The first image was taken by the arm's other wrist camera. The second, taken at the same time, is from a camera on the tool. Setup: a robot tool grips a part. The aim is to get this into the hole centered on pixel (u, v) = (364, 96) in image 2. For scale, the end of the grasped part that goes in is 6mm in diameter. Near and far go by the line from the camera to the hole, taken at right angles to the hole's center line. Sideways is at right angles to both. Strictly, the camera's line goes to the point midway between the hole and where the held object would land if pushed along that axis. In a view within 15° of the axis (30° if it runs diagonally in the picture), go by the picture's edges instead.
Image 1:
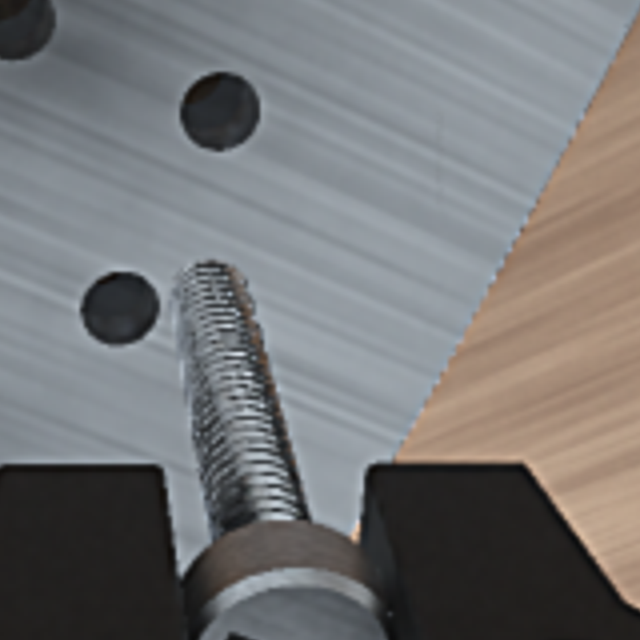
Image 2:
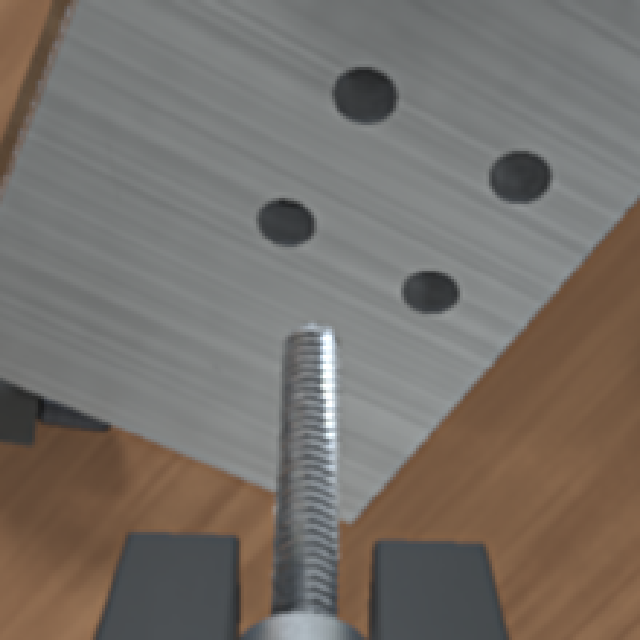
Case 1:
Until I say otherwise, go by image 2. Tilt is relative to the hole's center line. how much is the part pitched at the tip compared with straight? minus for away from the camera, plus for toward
-5°
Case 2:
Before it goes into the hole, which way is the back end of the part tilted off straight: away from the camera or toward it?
The back end is tilted 5° toward the camera.
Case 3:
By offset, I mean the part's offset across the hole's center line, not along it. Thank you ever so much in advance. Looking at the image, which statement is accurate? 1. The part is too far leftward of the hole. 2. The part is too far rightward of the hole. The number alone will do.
1
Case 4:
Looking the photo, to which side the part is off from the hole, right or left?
Left
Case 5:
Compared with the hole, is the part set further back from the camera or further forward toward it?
Further back
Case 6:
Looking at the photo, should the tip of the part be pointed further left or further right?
It should be pointed further right.
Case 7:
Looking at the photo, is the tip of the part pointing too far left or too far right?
It's pointing too far left.
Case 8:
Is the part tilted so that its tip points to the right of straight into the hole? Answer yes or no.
no
